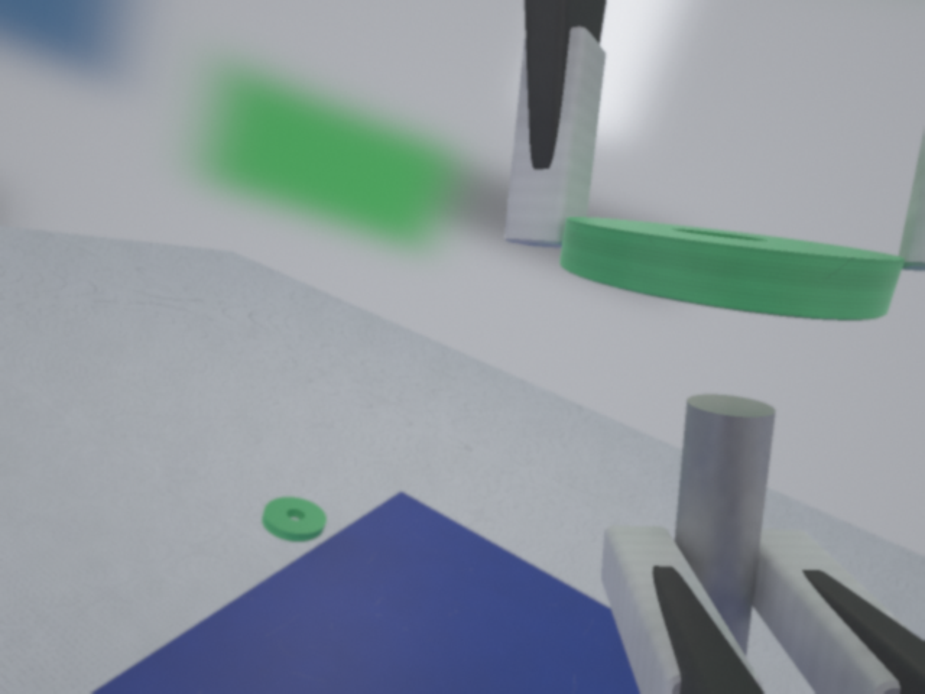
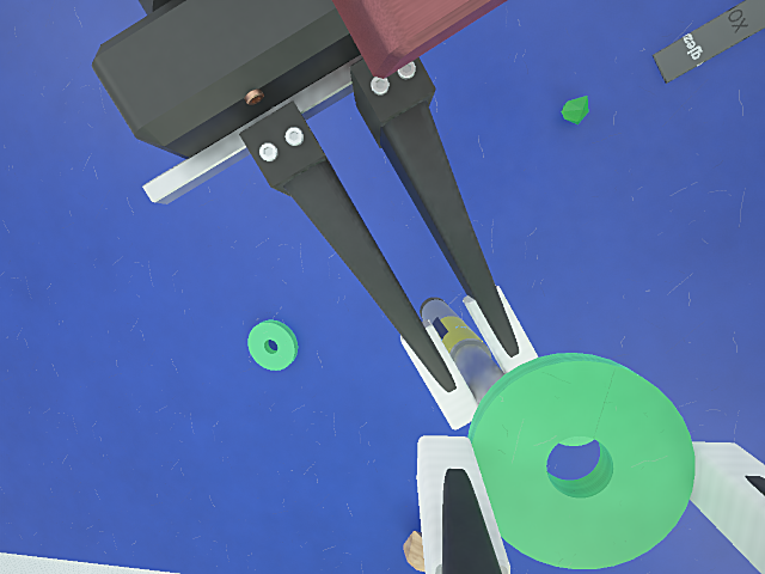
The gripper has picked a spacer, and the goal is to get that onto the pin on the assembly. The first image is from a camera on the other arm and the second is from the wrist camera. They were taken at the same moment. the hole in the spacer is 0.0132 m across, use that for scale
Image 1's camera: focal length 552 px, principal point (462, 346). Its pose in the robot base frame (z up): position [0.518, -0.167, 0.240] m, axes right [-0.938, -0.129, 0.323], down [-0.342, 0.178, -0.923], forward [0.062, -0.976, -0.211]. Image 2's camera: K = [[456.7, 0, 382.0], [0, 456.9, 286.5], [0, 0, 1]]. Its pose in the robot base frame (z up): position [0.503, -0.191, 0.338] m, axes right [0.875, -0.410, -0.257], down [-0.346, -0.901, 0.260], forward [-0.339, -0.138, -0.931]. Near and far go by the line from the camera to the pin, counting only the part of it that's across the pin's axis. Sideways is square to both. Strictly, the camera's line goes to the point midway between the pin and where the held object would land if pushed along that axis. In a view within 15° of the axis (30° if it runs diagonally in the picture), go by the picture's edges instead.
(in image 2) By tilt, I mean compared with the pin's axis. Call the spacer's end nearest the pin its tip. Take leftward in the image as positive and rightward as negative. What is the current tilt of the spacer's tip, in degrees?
-4°
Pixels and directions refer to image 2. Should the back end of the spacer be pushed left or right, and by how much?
Right, 4°
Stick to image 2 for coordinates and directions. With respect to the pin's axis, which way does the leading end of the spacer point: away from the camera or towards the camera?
Away
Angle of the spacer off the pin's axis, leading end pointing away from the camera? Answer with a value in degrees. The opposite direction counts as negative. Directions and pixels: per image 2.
7
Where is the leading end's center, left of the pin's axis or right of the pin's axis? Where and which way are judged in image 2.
Right
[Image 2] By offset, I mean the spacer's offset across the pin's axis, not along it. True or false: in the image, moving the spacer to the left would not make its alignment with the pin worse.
True
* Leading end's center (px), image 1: (707, 283)
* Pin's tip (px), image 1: (729, 404)
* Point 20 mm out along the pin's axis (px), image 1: (743, 276)
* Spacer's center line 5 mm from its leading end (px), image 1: (714, 249)
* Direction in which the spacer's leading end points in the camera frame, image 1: [-0.10, 0.95, 0.29]
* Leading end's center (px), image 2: (569, 451)
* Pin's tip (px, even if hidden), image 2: (519, 426)
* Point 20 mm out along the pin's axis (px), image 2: (549, 466)
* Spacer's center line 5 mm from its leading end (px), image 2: (576, 462)
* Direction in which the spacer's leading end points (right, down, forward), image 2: [0.10, -0.09, 0.99]
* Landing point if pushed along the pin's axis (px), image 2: (537, 415)
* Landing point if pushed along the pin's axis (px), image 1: (695, 404)
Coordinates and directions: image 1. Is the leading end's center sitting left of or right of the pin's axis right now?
Left
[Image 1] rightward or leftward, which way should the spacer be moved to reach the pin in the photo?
rightward
